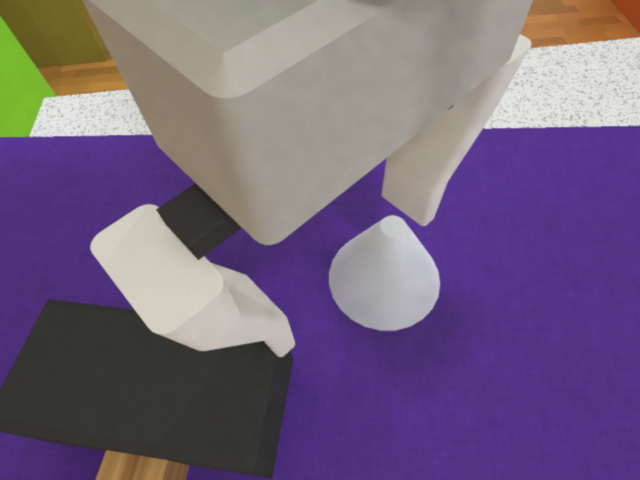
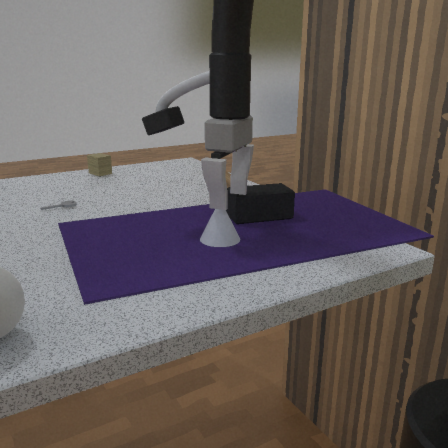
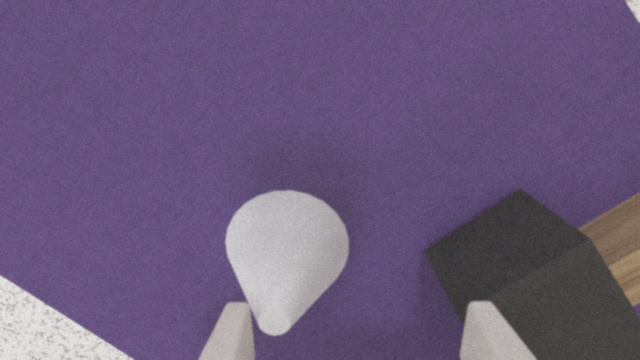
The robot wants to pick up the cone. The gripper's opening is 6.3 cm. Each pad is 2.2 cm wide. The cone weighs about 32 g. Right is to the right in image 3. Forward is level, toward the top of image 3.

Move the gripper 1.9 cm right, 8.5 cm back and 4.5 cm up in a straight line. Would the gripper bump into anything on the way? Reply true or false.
false
